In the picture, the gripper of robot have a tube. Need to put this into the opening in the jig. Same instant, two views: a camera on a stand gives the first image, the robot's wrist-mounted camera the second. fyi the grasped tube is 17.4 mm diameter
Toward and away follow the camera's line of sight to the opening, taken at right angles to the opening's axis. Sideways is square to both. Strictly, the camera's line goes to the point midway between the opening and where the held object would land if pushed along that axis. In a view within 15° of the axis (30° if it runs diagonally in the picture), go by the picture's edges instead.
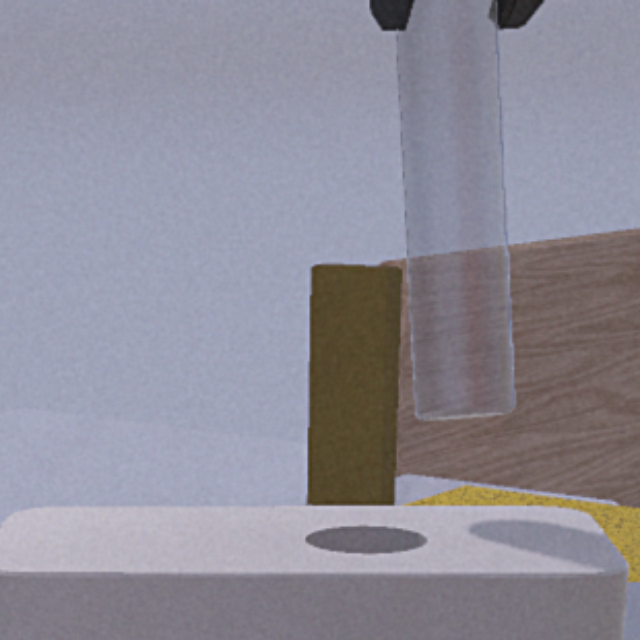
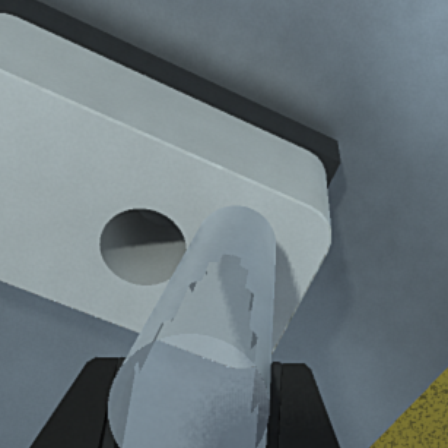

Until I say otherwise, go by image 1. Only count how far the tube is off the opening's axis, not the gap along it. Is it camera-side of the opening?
No.
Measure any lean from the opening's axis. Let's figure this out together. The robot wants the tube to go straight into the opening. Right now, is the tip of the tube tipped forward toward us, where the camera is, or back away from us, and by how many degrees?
Forward toward us, 11.5 degrees.
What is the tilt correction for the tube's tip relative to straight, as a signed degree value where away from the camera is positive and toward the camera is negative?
+11.5°
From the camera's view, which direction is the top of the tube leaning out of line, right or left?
Left
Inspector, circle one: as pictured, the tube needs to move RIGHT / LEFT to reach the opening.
Left
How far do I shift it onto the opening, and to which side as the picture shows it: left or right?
16.2 mm to the left
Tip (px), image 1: [465, 416]
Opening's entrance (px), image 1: [366, 539]
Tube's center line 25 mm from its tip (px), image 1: [458, 271]
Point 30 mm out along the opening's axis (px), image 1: [371, 360]
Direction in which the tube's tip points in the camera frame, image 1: [0.07, 0.99, 0.13]
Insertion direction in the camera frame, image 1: [0.02, 0.94, 0.34]
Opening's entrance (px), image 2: [143, 247]
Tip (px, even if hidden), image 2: [236, 244]
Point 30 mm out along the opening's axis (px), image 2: [113, 312]
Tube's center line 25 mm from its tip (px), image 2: [227, 275]
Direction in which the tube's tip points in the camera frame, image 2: [-0.08, -0.17, 0.98]
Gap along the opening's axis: 0.0177 m
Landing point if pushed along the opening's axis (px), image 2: [242, 212]
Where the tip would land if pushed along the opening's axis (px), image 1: [460, 515]
